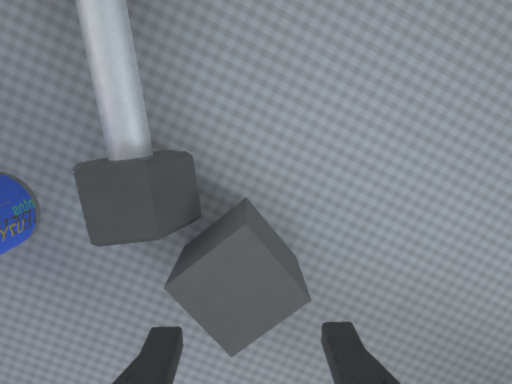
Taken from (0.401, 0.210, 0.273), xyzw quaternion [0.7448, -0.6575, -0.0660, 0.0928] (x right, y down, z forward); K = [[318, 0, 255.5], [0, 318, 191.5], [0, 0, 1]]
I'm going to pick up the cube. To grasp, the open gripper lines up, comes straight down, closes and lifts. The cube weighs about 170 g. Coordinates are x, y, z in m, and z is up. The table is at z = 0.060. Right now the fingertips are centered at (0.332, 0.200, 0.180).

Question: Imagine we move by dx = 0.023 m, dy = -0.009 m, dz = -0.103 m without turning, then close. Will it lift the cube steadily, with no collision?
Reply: No.

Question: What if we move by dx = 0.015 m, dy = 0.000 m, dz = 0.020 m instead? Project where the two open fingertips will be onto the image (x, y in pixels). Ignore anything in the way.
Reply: (169, 339) and (346, 334)

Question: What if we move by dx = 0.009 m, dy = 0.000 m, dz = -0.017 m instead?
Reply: (193, 285) and (315, 282)

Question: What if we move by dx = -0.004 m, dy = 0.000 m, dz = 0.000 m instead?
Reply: (182, 347) and (319, 343)
